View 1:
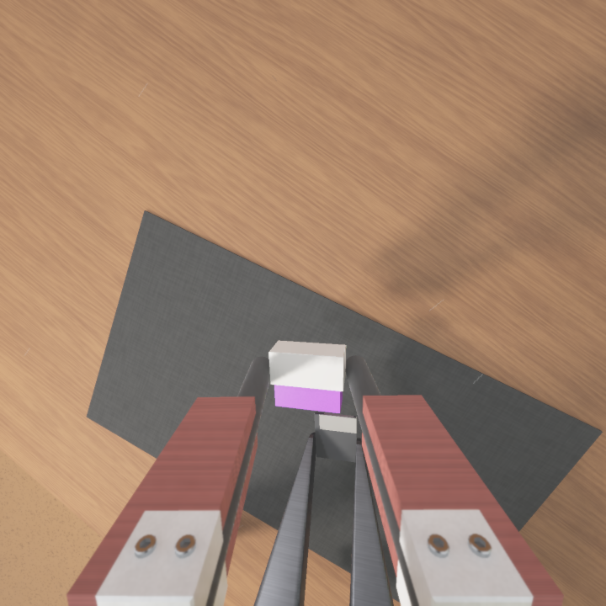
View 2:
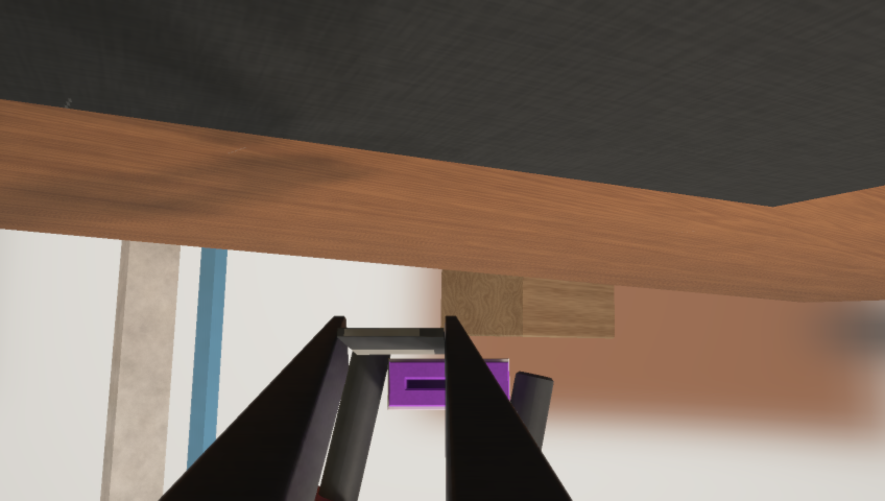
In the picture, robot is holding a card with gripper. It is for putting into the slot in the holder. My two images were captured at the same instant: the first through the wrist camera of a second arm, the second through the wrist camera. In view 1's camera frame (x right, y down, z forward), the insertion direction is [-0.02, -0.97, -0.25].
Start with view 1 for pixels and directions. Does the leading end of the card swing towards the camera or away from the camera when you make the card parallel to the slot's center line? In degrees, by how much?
4° away
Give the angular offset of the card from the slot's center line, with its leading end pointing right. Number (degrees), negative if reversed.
-2
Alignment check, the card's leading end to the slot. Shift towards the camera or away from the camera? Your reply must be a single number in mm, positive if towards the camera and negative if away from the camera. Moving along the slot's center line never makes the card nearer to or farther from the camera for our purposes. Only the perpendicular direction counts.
6
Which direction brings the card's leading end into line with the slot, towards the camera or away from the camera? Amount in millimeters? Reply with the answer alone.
6 mm towards
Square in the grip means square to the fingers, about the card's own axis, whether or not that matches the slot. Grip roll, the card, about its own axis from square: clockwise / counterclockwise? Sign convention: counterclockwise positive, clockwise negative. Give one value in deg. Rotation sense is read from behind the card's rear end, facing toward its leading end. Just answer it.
0
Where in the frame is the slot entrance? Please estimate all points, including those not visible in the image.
(309, 403)
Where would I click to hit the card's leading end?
(335, 414)
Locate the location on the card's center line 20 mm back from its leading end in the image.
(335, 442)
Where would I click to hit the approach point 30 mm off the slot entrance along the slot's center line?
(310, 449)
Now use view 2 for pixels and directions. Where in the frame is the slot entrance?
(449, 383)
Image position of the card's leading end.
(401, 350)
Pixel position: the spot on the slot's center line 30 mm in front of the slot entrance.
(450, 382)
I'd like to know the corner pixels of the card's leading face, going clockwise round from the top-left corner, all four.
(357, 346), (445, 346), (445, 354), (357, 354)
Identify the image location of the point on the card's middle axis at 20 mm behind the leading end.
(395, 340)
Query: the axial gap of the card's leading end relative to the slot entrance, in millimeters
12
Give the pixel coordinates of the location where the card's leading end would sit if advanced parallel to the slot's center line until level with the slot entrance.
(403, 353)
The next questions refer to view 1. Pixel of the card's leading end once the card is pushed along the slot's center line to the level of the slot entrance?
(335, 396)
